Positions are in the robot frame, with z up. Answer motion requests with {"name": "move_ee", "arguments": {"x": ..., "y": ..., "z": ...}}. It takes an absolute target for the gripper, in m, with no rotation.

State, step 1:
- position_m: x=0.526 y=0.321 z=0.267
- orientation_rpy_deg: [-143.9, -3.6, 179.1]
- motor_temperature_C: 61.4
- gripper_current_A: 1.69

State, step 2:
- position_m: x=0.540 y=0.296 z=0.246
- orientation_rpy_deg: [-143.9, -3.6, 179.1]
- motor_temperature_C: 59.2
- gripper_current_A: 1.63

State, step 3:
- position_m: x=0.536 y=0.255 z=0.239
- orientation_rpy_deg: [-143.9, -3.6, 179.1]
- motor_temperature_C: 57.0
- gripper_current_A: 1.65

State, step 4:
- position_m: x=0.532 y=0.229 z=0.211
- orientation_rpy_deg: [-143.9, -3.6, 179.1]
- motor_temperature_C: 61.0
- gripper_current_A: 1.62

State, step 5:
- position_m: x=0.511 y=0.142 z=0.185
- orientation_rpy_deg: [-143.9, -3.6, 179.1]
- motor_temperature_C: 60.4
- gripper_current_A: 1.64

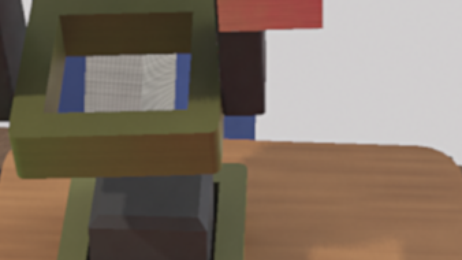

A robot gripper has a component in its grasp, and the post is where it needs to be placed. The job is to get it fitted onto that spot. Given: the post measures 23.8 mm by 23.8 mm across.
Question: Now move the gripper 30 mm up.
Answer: {"name": "move_ee", "arguments": {"x": 0.511, "y": 0.142, "z": 0.215}}
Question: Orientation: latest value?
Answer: [-143.9, -3.6, 179.1]
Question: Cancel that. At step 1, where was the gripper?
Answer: x=0.526 y=0.321 z=0.267
